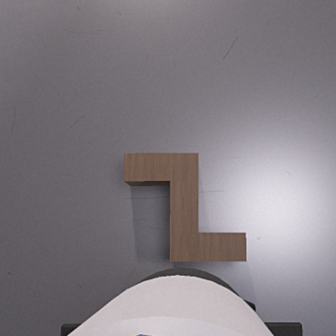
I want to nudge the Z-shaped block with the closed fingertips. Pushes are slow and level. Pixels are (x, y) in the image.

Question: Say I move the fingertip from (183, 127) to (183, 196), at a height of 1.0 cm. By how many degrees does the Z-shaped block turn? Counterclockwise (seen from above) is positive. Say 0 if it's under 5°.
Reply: 0
